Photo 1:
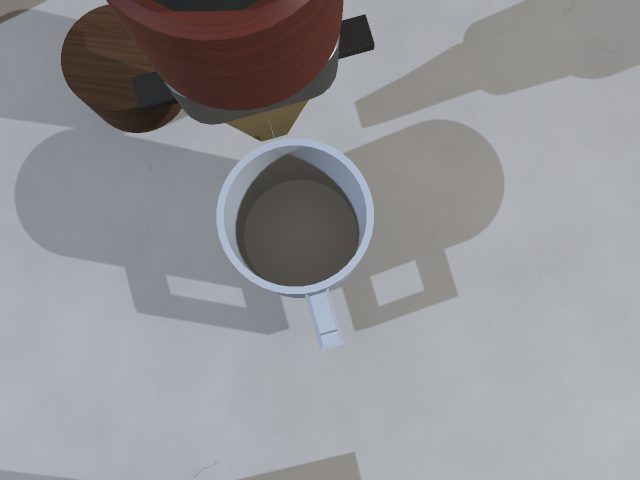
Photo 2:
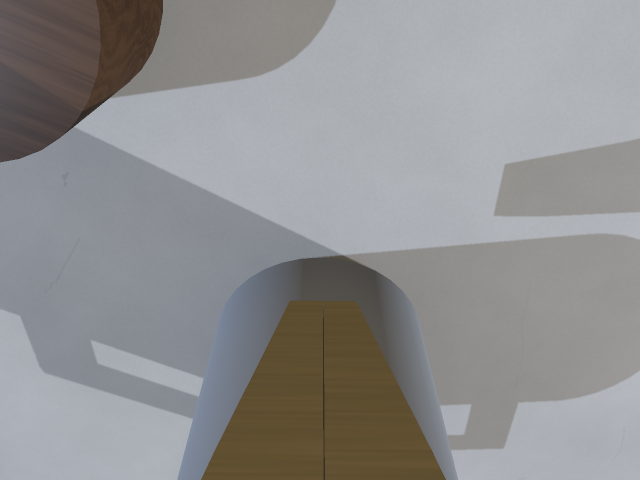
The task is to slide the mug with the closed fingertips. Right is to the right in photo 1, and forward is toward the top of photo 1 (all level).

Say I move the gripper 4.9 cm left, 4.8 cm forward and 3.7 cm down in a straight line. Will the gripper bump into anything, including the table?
Yes.
